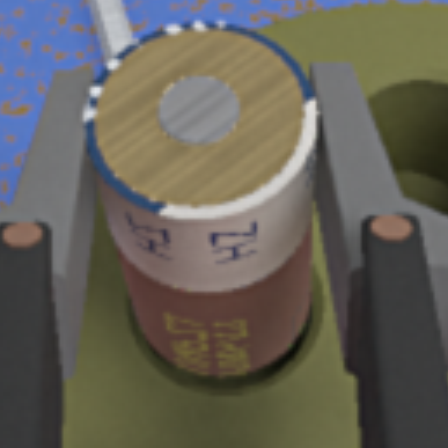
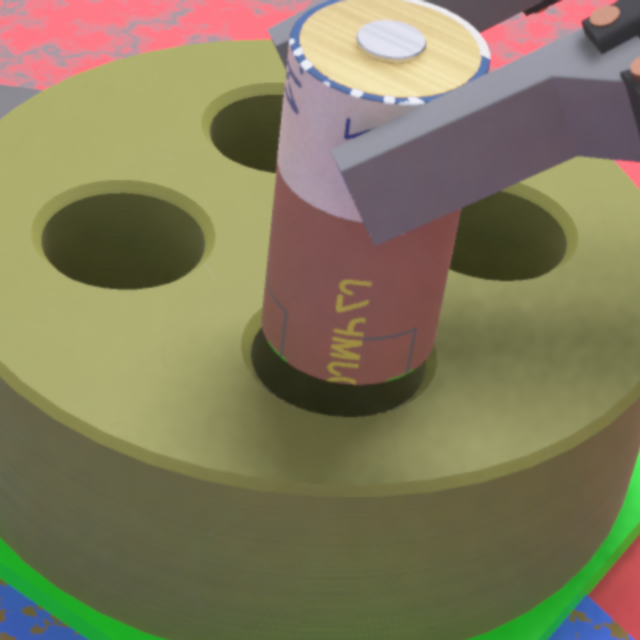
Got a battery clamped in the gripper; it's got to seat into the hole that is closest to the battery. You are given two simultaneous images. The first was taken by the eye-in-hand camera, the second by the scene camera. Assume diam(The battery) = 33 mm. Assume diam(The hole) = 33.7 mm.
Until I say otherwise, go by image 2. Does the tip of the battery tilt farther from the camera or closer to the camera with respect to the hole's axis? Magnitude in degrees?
farther, 2°

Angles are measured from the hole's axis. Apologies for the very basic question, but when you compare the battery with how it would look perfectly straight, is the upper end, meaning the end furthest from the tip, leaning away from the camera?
No

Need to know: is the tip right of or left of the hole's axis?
right

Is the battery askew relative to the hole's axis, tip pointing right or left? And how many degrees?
left, 1°
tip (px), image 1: (221, 290)
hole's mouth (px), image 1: (225, 299)
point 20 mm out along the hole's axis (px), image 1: (222, 253)
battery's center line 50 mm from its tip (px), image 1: (203, 153)
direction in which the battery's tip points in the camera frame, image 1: [0.09, 0.56, 0.82]
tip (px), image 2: (348, 325)
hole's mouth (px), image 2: (339, 350)
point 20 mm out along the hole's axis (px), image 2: (350, 267)
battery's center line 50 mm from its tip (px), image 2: (381, 102)
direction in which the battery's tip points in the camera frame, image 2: [-0.08, 0.73, 0.68]
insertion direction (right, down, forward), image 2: [-0.07, 0.74, 0.66]
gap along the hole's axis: 0.0064 m
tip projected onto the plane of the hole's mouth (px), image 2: (344, 351)
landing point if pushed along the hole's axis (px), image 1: (222, 304)
